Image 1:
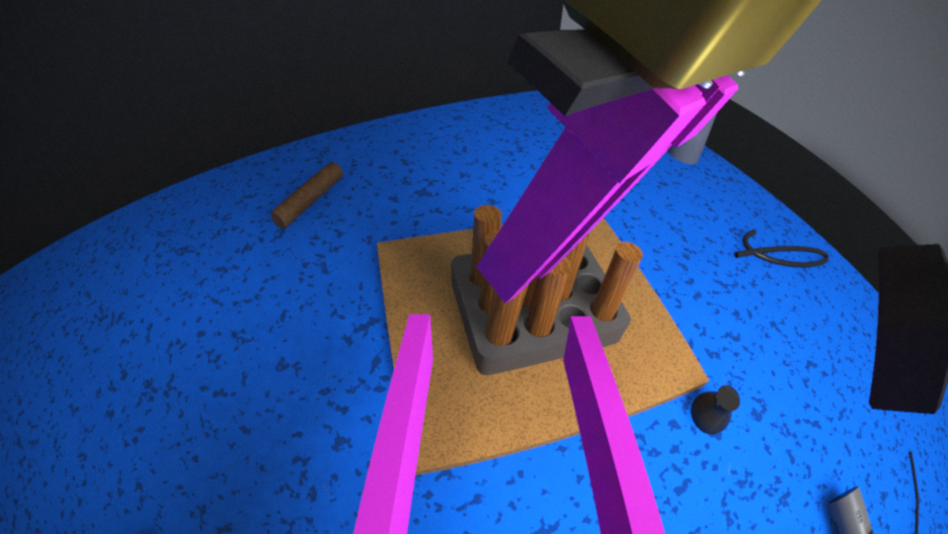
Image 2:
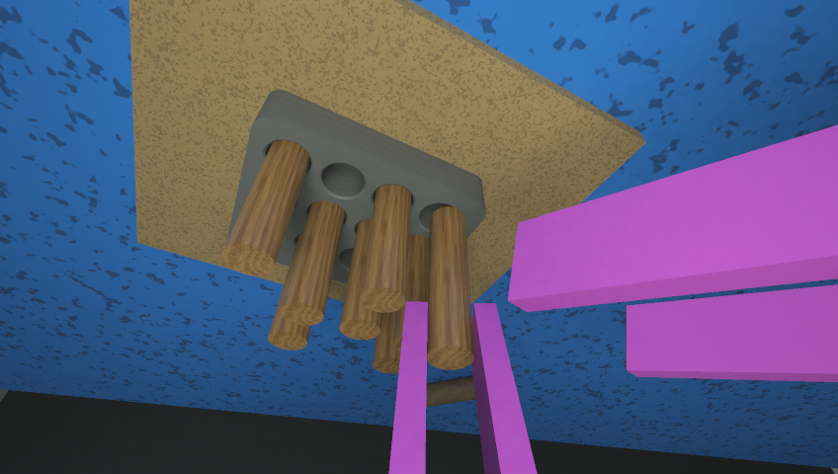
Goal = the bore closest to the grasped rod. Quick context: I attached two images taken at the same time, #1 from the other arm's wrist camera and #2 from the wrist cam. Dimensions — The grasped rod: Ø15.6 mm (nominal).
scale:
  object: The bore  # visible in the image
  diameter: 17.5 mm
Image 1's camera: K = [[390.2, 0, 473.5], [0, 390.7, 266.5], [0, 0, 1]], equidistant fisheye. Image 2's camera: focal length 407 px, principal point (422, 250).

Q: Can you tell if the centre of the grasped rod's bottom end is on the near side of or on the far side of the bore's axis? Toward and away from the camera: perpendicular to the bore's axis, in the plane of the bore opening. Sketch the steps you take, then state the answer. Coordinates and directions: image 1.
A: Image 1: tip at (498, 334), bore at (503, 331)
Image 2: tip at (447, 220), bore at (439, 219)
Let g be the gap along the axis, d the offset away from image 1's camera, and s the offset to the right in image 1
s ≈ -2.4 mm
In image 1 it looks -2.2 mm out along the axis: 0.57 g + 0.82 d + 0.01 s = -2.2
In image 2 it looks 3.9 mm across the axis (right is positive): -0.81 d - 0.59 s = 3.9
Solving: g = 0.6 mm, d = -3.1 mm
=> near side

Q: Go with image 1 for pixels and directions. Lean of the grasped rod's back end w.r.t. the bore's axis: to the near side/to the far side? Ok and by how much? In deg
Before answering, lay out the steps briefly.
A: If it were straight, the grasped rod would be seen about 34° from end-on
It's seen about 33° from end-on
Its back end leans 34 - 33 = 1° to the near side, so its tip points to the far side
=> 1 degree to the near side

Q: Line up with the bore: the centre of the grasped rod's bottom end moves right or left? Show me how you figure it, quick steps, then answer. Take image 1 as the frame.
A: Tip at (498, 334), bore at (503, 331)
Gap along the axis ≈ 0.6 mm
Pushed straight in, it lands at (498, 335)
Its miss has a component of 4.1 px left
Scale that way ≈ 1.74 px/mm
Offset = 4.1 / 1.74 = 2.4 mm
=> right

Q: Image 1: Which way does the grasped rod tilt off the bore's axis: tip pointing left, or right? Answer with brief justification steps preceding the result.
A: Tip at (498, 334)
20 mm back along its center line: (503, 314)
If it were straight, that would be at (502, 313)
The difference has a component of 1.8 px right
At about 1.88 px/mm, that's 1.8 / 1.88 = 1.0 mm
Its back end leans asin(1.0 / 20) = 3° that way, so its tip points left
=> left

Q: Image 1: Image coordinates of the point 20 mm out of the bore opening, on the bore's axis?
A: (507, 310)

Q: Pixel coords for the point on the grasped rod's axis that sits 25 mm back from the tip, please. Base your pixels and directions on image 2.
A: (448, 261)

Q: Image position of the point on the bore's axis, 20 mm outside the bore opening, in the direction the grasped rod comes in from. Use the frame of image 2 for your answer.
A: (439, 253)

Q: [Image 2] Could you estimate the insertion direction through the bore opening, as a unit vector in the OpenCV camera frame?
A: [0.02, -0.75, 0.66]

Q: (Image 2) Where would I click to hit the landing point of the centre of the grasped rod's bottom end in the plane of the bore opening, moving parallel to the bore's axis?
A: (447, 219)
